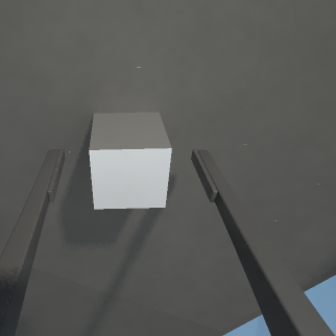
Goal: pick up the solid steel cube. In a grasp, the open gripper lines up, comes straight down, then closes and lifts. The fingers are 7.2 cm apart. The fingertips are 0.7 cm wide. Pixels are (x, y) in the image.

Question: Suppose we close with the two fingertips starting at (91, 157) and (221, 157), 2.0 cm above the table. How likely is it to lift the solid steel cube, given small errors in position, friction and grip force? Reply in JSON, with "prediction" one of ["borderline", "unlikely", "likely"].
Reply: {"prediction": "borderline"}
